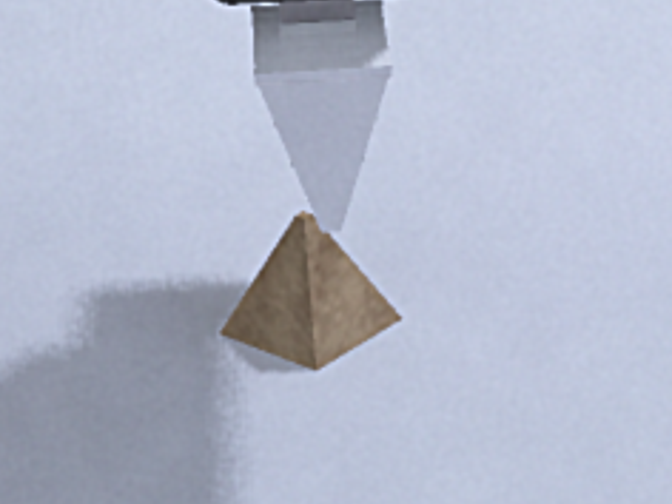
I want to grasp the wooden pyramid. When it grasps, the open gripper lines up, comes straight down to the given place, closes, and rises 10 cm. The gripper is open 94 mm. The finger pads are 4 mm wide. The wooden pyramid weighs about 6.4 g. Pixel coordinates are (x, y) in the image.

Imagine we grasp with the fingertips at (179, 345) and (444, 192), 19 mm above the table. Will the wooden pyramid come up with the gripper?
Yes.
